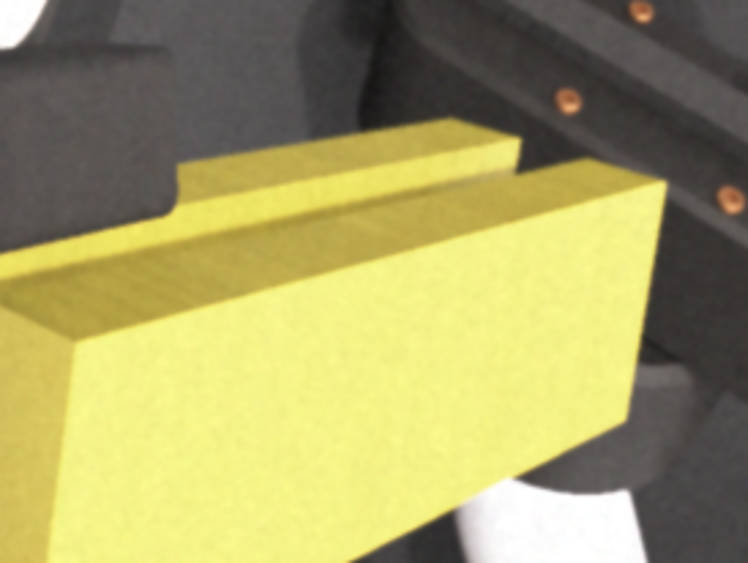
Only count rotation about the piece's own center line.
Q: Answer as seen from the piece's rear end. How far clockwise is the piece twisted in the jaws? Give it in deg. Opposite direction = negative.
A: 10

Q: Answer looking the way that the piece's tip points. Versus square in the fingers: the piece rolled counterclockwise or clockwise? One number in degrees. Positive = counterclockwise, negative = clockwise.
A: -10

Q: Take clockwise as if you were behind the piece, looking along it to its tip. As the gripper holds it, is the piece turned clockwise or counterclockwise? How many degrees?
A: 10° clockwise
